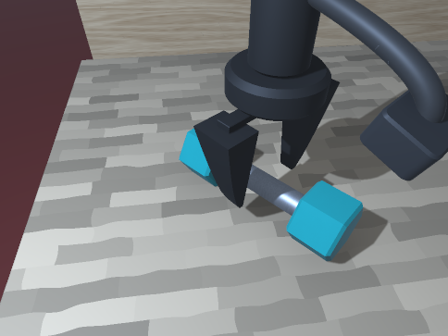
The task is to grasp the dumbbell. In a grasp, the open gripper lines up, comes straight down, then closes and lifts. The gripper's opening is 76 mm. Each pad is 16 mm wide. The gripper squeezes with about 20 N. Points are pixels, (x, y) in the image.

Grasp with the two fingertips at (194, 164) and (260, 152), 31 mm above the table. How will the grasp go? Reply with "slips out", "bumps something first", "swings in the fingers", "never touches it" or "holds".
bumps something first
